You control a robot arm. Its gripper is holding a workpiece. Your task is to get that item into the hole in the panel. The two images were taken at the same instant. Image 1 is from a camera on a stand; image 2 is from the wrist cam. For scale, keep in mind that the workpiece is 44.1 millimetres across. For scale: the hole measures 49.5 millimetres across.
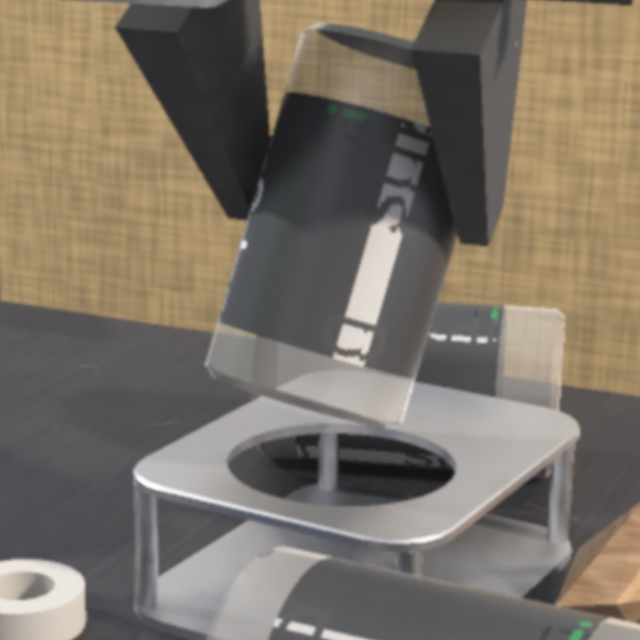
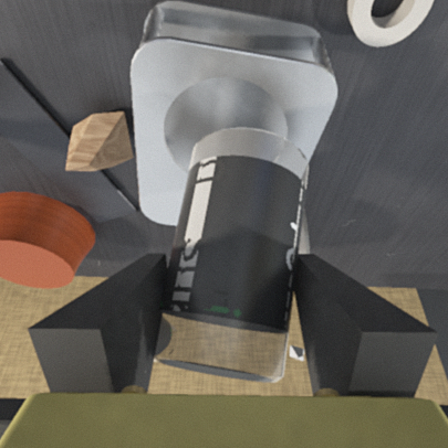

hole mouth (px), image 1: (341, 462)
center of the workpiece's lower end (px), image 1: (301, 401)
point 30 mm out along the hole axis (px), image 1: (345, 329)
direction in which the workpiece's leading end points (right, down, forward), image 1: [-0.28, 0.96, 0.03]
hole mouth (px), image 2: (224, 139)
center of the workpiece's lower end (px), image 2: (250, 160)
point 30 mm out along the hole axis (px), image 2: (223, 192)
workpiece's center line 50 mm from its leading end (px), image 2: (229, 287)
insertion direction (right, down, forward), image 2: [0.02, -0.83, 0.56]
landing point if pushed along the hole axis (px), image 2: (249, 141)
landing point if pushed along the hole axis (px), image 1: (300, 454)

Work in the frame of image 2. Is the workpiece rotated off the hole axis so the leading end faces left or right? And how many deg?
right, 9°

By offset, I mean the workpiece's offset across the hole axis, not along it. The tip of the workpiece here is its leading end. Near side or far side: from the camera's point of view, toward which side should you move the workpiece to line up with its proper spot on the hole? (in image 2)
Near side

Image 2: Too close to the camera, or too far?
Too far.

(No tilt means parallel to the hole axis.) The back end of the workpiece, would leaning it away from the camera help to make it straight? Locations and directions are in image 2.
No

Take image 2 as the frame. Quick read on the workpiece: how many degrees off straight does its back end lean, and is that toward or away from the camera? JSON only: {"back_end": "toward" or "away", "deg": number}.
{"back_end": "away", "deg": 19}

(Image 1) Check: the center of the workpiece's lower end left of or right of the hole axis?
left

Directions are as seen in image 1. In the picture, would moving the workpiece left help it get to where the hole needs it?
No
